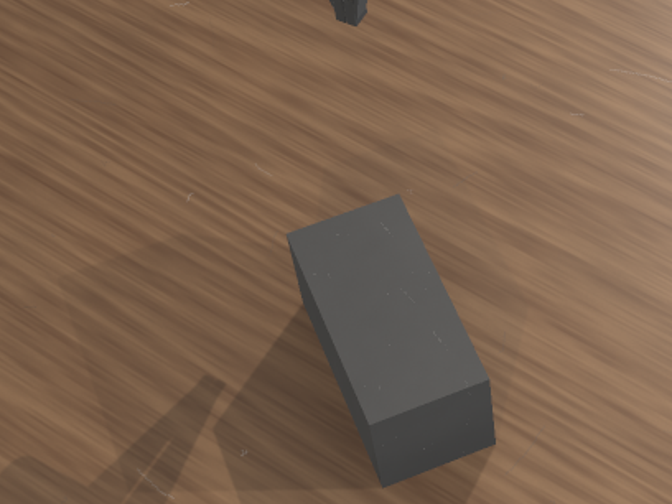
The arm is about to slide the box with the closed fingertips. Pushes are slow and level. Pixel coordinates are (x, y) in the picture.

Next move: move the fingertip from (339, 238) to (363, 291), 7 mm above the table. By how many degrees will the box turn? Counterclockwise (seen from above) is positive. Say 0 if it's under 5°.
0
